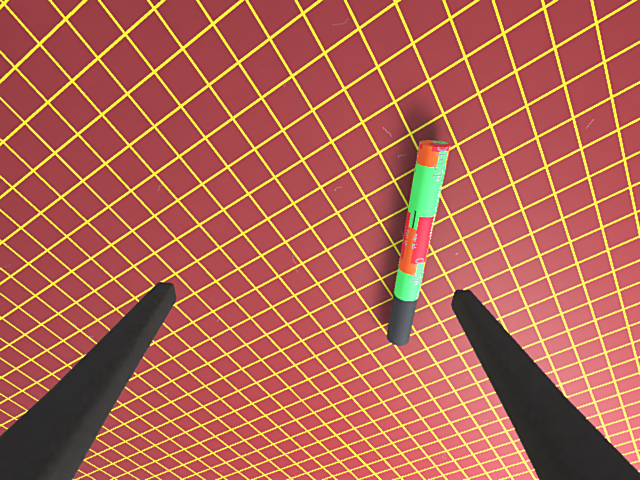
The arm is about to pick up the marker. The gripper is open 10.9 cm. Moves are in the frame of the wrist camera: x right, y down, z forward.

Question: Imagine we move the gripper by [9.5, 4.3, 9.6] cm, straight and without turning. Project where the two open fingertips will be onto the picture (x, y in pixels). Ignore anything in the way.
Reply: [377, 333] and [538, 337]

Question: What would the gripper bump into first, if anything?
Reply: Nothing

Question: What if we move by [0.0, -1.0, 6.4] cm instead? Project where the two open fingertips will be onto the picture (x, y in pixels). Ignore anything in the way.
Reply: [222, 256] and [410, 261]

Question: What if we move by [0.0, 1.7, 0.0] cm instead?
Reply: [175, 334] and [452, 340]

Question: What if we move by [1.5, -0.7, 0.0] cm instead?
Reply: [212, 273] and [489, 280]
